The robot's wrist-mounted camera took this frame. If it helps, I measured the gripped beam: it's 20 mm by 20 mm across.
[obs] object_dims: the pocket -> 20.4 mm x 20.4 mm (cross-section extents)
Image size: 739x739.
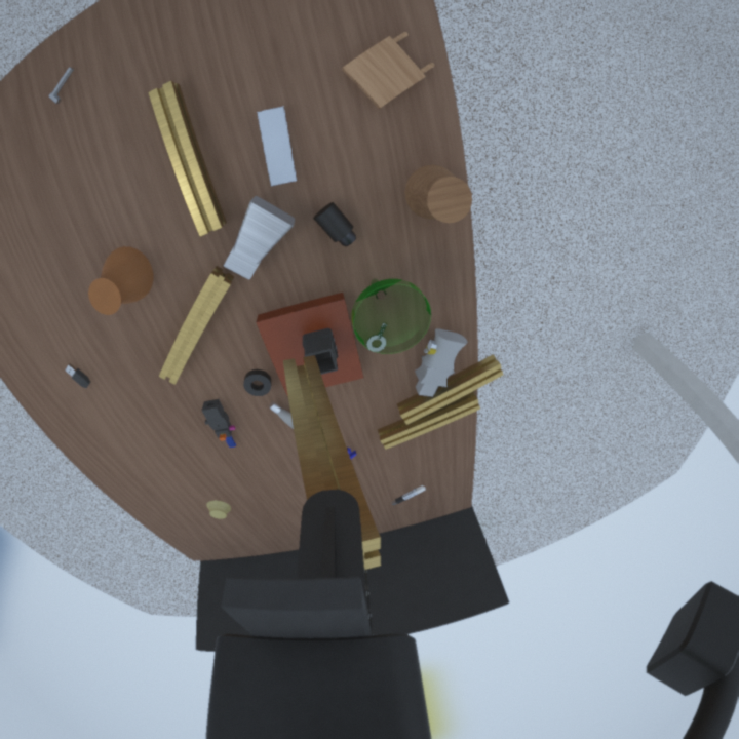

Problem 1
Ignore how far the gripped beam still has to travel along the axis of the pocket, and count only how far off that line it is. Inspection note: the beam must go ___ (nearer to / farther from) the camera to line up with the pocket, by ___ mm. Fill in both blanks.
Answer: Farther from, 45.7 mm
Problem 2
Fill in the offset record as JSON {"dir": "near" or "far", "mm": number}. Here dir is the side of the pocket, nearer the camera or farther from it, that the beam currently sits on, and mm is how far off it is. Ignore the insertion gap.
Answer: {"dir": "near", "mm": 45.7}
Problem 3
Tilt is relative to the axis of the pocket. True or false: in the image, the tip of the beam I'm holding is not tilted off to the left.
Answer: False
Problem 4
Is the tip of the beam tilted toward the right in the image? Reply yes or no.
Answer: no
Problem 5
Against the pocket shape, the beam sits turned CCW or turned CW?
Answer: CW
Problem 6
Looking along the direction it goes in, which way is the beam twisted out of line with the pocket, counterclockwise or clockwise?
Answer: It's twisted 10.4° clockwise out of line.
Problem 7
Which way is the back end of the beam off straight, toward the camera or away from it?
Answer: Toward the camera, by 8.2°.
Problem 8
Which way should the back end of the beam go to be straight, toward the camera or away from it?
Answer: Away from the camera, by 8.2°.
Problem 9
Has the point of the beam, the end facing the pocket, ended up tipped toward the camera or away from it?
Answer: Away from it
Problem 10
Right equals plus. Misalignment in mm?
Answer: -15.7 mm
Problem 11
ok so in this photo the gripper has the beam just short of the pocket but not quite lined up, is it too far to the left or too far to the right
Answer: too far to the left
